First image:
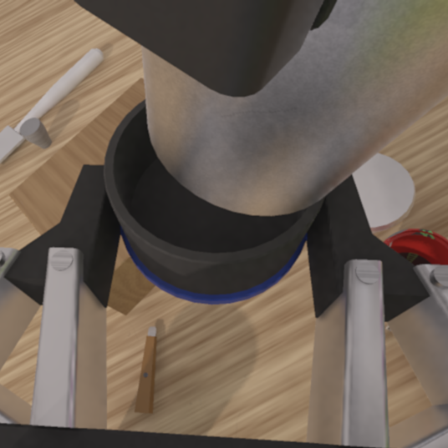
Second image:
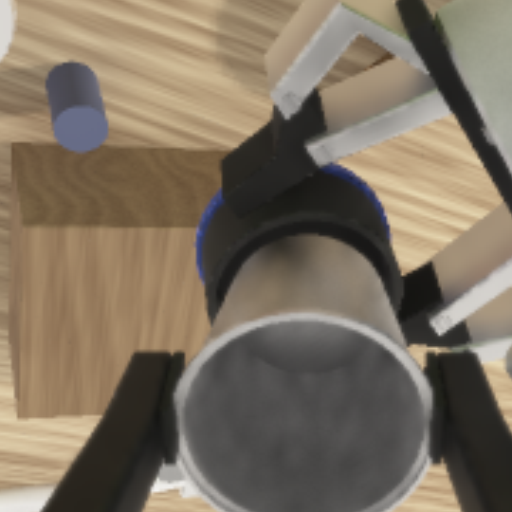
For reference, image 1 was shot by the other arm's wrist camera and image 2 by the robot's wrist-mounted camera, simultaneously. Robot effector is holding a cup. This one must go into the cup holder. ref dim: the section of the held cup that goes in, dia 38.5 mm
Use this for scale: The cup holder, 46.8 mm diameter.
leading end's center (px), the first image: [248, 128]
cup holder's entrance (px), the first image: [215, 157]
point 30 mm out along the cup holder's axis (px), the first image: [219, 41]
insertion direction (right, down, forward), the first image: [0.03, 0.44, 0.90]
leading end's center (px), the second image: [307, 308]
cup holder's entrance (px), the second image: [305, 300]
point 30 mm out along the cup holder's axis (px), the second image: [322, 371]
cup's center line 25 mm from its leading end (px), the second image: [306, 358]
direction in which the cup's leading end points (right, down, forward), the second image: [0.00, -0.52, 0.85]
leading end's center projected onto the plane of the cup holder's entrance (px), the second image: [301, 279]
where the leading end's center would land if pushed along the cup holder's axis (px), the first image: [242, 167]

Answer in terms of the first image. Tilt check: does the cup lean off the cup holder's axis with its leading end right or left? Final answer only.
left

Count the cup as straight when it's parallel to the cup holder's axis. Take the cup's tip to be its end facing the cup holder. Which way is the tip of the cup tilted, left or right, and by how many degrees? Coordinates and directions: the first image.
Left, 10.8 degrees

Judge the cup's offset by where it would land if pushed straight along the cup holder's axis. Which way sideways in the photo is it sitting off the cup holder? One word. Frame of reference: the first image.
right

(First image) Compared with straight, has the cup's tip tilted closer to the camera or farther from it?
Closer to the camera.
